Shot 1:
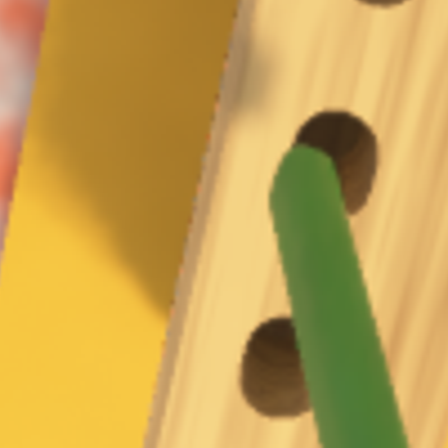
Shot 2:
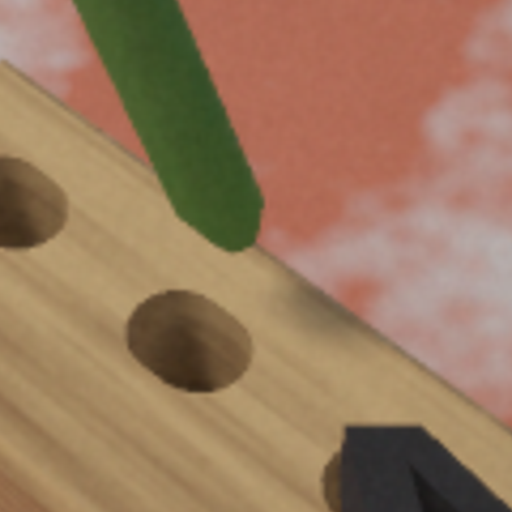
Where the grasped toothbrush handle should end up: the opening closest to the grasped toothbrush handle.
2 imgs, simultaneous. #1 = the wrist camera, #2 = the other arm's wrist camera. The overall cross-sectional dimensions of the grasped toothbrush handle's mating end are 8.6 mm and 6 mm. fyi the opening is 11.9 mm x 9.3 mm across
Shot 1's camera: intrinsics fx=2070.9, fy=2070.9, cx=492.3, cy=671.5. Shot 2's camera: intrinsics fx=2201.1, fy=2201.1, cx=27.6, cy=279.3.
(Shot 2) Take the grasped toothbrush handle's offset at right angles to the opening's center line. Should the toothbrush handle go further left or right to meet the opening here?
left
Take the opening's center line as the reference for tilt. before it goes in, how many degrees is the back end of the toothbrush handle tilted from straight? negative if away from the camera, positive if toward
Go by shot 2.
-3°
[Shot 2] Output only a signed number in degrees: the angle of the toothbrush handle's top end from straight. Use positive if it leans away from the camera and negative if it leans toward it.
3
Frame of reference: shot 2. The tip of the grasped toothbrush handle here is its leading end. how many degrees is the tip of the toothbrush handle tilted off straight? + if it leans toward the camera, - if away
+3°
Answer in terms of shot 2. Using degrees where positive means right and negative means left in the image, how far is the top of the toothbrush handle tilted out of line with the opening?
-18°
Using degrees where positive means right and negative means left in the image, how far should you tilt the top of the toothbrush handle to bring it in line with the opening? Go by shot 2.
18°
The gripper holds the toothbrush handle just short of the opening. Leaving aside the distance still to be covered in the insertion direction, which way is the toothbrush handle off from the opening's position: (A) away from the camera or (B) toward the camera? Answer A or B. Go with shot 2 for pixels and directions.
A
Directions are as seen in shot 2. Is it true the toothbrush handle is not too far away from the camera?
No
